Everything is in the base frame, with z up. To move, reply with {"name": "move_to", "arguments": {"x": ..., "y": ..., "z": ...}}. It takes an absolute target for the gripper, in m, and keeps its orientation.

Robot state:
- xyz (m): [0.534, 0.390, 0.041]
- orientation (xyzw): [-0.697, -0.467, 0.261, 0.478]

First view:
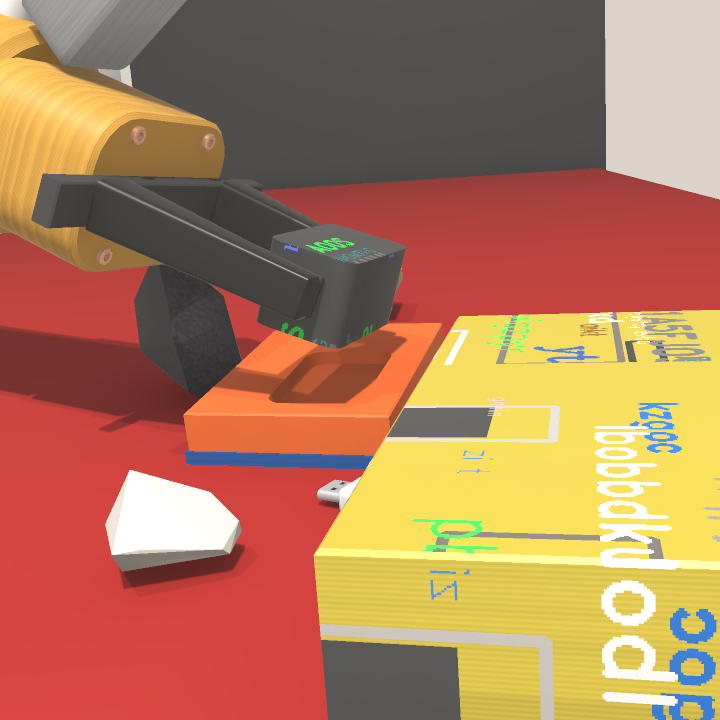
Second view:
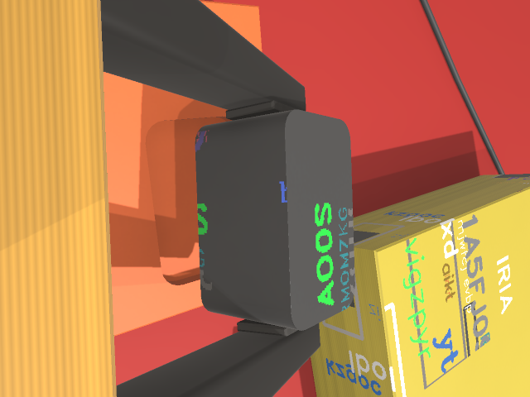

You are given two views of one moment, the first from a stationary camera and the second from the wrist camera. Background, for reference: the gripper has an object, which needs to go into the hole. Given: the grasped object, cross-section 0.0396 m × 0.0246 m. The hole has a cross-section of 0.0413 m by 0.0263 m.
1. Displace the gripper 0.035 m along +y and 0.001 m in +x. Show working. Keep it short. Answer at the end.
Now at [0.534, 0.390, 0.041]
Move by [0.001, 0.035, 0.000]
x: 0.534 + 0.001 = 0.535
y: 0.390 + 0.035 = 0.425
z: 0.041 + 0.000 = 0.041
Answer: {"name": "move_to", "arguments": {"x": 0.535, "y": 0.425, "z": 0.041}}
